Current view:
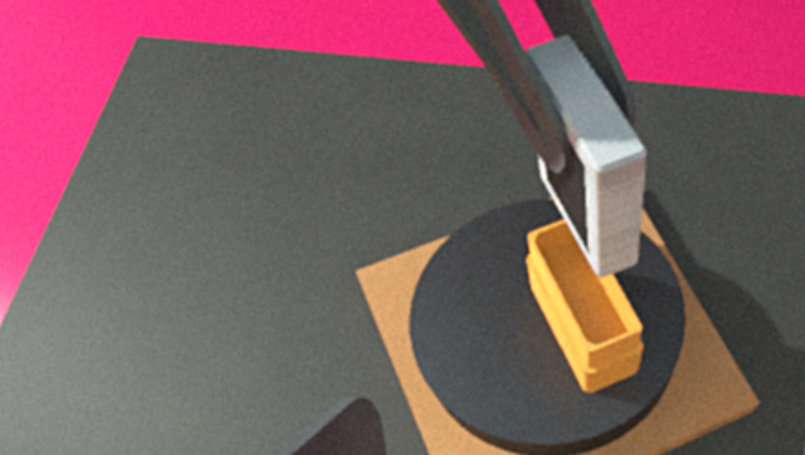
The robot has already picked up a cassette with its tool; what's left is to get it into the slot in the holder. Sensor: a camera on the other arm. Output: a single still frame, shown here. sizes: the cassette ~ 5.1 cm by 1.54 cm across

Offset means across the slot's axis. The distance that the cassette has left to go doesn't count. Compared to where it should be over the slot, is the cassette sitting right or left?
right
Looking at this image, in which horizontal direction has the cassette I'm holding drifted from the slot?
To the right.
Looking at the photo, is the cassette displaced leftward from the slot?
No
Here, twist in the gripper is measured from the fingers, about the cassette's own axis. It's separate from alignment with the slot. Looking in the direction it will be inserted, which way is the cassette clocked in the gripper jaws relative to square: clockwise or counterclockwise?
Clockwise
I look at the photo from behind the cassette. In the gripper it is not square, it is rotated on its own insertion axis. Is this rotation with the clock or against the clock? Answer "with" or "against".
with
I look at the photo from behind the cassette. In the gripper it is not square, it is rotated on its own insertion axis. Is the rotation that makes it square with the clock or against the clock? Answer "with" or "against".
against
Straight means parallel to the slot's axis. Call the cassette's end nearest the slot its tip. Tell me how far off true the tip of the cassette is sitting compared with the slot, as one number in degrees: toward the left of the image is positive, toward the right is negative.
-2°
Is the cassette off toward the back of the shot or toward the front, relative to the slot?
Toward the back
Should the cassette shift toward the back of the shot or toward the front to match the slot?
Toward the front
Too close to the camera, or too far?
Too far.
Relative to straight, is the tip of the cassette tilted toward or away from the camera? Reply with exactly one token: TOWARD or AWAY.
TOWARD
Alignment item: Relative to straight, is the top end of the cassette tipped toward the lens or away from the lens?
The top end is tipped 3° away from the lens.
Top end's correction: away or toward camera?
toward
